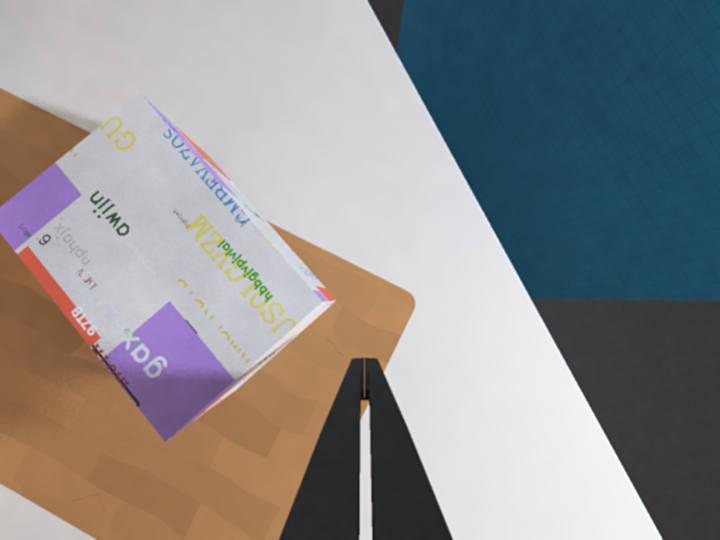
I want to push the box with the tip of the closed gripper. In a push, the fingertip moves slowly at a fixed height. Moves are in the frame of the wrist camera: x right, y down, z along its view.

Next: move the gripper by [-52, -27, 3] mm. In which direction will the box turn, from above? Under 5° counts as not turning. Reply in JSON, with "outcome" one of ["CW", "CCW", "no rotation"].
{"outcome": "no rotation"}

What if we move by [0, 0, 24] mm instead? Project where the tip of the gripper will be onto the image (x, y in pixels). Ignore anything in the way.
[364, 349]

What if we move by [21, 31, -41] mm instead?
[424, 482]

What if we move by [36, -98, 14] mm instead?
[430, 174]

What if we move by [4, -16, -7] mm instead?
[374, 332]

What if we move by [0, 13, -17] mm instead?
[364, 403]

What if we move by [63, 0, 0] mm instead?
[490, 362]

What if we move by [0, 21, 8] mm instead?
[364, 398]
